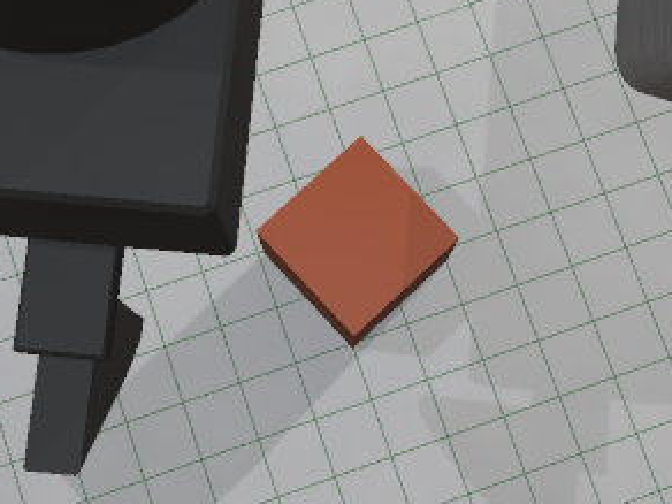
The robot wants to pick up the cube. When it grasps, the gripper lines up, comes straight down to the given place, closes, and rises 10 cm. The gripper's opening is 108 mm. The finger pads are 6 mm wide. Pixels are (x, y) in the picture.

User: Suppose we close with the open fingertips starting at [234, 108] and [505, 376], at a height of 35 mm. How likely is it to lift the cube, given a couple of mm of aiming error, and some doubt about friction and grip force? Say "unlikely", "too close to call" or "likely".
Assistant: likely
